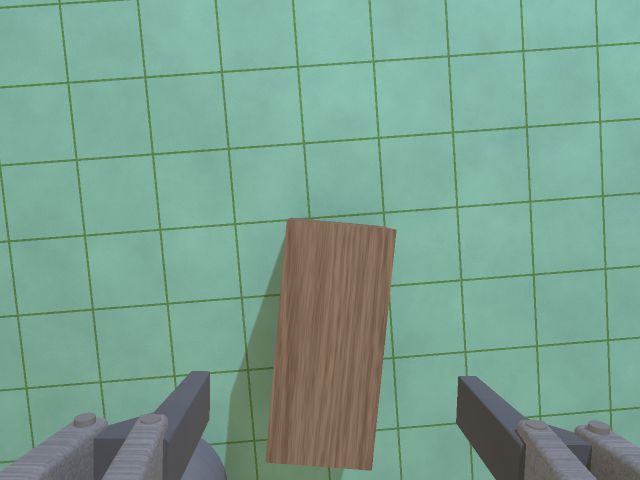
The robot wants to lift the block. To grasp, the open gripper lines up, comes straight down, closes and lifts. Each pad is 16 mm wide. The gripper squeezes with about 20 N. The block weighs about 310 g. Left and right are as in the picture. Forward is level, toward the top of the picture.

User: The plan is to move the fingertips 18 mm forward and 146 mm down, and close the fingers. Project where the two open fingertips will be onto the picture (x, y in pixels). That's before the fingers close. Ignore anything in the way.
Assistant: (257, 276) and (383, 279)

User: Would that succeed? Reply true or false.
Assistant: true

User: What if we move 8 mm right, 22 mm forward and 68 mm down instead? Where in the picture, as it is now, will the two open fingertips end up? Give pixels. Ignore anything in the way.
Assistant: (257, 290) and (429, 294)

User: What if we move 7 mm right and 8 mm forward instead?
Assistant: (230, 370) and (477, 374)

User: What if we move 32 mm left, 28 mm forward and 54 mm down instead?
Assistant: (160, 283) and (346, 287)
